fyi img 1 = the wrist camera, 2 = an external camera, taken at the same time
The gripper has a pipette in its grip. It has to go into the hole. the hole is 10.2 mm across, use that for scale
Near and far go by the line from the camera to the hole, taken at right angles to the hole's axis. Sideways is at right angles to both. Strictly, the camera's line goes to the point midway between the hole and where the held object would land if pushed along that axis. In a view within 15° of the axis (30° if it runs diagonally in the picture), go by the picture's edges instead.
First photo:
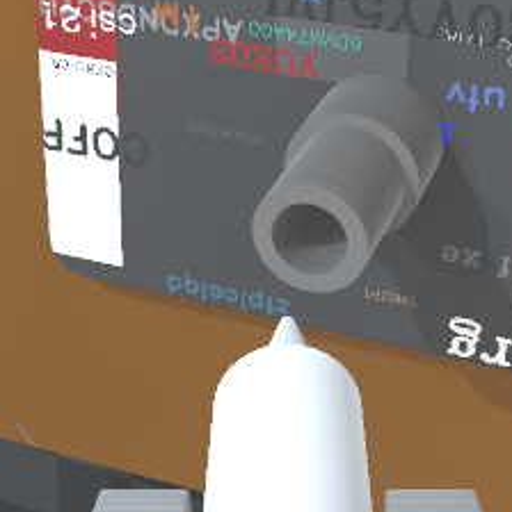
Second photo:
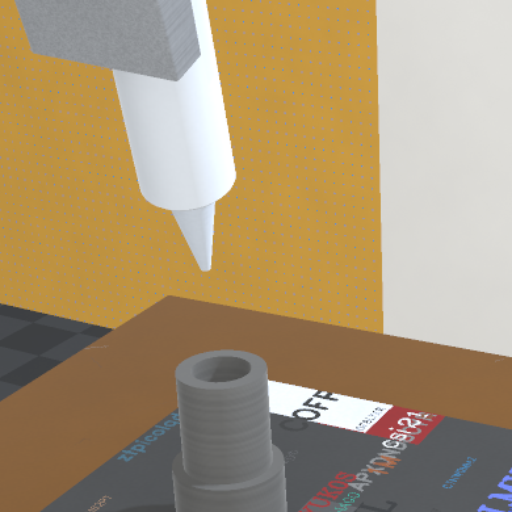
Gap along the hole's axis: 20.0 mm
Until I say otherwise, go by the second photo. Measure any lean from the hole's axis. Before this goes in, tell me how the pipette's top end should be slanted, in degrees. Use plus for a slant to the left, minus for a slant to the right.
-5°
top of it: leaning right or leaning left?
left
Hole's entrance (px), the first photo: [309, 239]
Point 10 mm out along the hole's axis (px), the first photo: [282, 279]
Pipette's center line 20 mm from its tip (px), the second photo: [185, 168]
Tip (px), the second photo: [205, 267]
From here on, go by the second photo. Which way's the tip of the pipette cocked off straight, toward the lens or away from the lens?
Away
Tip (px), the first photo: [287, 322]
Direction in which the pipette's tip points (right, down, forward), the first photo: [0.00, -0.30, 0.95]
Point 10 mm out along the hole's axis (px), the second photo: [217, 314]
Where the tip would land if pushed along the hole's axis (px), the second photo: [214, 380]
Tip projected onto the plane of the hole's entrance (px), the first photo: [340, 237]
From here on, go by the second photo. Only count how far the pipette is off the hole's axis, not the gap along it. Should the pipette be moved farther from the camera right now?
Yes
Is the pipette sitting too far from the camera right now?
No
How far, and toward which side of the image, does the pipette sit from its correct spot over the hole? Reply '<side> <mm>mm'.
left 1.3mm
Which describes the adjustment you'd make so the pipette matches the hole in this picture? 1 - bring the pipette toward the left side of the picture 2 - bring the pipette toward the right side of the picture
2
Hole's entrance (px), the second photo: [221, 369]
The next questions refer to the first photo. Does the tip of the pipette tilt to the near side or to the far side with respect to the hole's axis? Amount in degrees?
14° to the far side
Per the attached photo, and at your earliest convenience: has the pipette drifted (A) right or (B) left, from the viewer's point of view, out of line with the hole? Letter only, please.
A
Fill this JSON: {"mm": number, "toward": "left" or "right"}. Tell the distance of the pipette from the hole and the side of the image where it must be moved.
{"mm": 3.2, "toward": "left"}
